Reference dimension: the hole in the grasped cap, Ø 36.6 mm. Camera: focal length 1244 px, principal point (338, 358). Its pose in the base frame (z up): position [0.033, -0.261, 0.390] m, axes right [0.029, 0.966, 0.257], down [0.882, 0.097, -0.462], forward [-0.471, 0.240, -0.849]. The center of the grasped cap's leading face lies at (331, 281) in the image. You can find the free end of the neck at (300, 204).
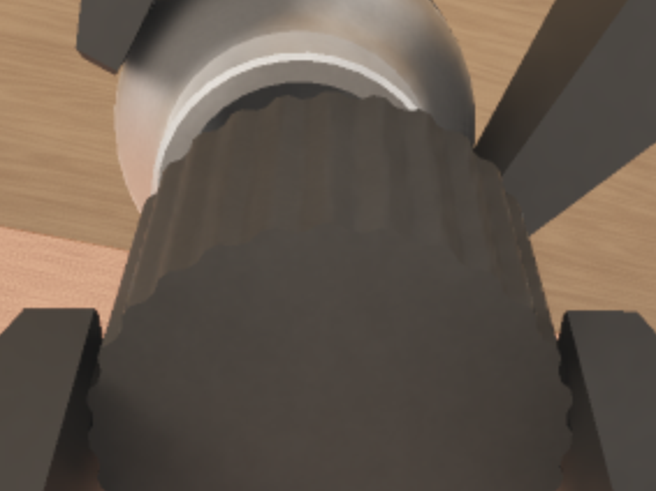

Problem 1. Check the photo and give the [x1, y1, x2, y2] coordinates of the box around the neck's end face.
[156, 60, 442, 334]

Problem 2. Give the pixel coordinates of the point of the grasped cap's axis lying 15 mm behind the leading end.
(330, 363)

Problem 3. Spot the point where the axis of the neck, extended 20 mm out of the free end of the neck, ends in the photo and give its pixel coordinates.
(303, 264)

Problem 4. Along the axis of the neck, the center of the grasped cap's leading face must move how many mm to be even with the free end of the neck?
22.2 mm

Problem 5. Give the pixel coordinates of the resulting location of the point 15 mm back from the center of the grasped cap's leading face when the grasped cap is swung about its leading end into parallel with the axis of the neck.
(338, 342)

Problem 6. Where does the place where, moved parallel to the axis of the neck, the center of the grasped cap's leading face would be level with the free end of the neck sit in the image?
(324, 212)

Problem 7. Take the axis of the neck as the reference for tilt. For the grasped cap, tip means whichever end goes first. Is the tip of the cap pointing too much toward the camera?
Yes

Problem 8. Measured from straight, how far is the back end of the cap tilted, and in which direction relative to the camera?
8°, away from the camera

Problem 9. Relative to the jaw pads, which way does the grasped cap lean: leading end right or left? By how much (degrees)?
0 deg

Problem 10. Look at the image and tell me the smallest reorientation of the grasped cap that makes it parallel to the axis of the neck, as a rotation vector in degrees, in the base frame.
[-2, -9, 0]

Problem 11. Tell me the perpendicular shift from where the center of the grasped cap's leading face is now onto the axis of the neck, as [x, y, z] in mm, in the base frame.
[-0.6, -2.9, 0.2]

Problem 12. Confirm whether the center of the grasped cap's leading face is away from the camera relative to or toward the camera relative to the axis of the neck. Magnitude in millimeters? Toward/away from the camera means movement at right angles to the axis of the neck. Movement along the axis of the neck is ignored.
1.2 mm away

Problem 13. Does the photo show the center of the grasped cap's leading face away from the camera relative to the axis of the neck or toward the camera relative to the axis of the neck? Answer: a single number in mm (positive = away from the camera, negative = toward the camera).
1.2

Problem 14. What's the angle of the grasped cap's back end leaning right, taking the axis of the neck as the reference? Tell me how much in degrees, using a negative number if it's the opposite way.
-3

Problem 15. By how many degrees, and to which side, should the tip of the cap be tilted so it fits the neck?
3° to the left

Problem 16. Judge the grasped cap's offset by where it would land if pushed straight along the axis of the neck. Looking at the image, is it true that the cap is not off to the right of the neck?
No

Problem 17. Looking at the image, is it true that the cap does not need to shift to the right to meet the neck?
Yes

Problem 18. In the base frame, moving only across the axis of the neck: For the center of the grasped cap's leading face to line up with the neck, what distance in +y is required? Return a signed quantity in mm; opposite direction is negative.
-2.9
